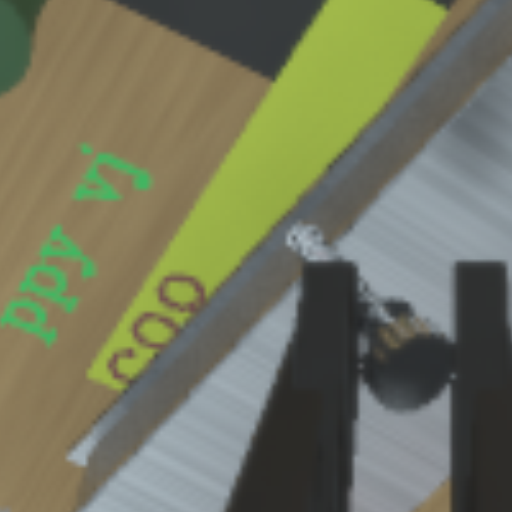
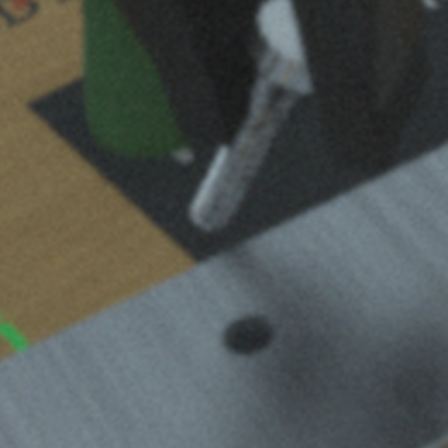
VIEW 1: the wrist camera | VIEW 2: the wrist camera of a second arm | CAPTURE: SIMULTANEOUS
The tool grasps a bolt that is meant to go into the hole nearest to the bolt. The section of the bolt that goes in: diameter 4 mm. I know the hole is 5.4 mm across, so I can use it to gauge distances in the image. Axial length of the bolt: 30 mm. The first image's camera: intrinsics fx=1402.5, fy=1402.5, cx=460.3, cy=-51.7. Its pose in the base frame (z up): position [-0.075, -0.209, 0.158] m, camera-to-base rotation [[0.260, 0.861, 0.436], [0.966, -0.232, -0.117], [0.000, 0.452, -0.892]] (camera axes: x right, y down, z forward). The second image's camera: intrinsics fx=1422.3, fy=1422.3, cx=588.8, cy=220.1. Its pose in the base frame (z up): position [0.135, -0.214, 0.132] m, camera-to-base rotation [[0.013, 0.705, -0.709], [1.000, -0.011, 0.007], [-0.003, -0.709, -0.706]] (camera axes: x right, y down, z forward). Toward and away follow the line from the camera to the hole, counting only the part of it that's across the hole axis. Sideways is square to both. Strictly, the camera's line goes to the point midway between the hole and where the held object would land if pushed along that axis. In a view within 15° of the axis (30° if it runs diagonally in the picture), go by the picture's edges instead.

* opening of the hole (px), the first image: (393, 314)
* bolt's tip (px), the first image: (302, 234)
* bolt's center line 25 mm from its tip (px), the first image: (395, 347)
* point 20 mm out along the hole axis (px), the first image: (386, 435)
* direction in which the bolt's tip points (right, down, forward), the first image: [-0.48, -0.31, 0.82]
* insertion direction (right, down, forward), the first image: [0.00, -0.45, 0.89]
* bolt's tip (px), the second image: (208, 216)
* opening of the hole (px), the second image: (248, 334)
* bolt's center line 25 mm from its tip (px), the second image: (288, 65)
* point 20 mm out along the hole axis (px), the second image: (211, 194)
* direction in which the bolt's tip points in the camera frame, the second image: [-0.49, 0.60, 0.64]
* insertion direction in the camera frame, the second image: [0.00, 0.71, 0.71]
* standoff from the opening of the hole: 1.4 mm
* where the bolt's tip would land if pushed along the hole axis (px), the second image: (210, 225)
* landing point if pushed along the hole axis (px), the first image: (303, 227)
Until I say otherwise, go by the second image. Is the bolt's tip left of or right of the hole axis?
left
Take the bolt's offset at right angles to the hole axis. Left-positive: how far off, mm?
0.8 mm
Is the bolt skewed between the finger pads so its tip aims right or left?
left
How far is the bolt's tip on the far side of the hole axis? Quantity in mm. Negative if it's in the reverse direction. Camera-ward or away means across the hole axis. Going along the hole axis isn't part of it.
17.3
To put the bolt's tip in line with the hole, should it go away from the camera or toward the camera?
toward
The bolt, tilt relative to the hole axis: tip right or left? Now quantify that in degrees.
left, 27°
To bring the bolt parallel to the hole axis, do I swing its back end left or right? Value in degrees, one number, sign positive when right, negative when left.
-27
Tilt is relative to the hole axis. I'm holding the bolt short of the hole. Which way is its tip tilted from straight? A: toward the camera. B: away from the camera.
B
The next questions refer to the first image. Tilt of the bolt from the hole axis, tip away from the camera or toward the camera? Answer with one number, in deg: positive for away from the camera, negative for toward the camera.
10
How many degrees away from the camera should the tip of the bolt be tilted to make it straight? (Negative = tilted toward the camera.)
-10°
